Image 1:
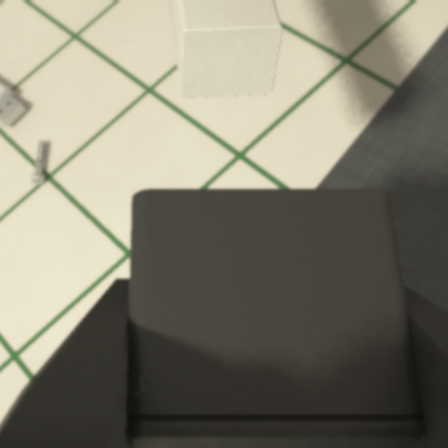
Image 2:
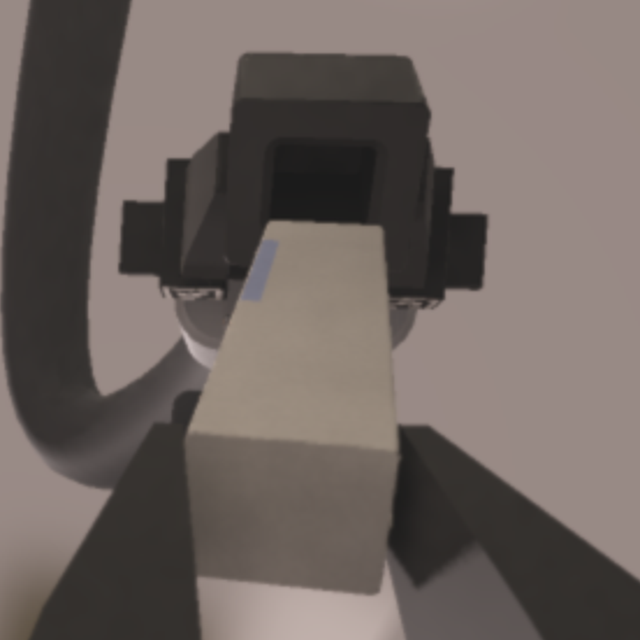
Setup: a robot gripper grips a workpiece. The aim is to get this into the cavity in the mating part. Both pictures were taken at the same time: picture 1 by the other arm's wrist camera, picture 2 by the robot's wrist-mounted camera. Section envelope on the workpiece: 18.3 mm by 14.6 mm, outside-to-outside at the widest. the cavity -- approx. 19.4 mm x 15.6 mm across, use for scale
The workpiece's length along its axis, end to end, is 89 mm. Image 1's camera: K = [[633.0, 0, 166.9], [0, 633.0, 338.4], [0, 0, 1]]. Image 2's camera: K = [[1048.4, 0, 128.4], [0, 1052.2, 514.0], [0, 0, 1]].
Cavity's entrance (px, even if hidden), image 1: x=248, y=246
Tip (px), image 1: x=229, y=64
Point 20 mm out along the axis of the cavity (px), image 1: x=243, y=147
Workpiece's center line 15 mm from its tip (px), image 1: x=220, y=17
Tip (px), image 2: x=321, y=268
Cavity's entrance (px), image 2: x=322, y=189
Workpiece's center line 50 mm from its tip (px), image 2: x=306, y=369
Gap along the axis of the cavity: 40.6 mm
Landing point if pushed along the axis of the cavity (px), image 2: x=315, y=181
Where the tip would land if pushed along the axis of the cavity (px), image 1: x=238, y=251
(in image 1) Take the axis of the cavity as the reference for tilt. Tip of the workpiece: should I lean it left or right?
Left.
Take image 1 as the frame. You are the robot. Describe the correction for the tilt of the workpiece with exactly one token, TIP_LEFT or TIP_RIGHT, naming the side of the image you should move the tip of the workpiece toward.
TIP_LEFT
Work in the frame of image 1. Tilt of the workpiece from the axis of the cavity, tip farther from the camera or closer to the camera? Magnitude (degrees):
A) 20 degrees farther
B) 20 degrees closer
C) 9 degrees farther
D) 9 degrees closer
D
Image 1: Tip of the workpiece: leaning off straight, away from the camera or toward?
Toward
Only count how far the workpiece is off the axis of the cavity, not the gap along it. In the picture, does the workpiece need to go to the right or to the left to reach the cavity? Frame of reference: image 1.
It needs to go to the right.
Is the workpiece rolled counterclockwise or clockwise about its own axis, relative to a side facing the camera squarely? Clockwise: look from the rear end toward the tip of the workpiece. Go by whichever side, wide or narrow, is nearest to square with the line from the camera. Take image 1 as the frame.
Counterclockwise
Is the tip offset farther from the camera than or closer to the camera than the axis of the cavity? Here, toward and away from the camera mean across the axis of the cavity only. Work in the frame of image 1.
Farther
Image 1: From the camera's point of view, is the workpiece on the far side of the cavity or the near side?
The far side
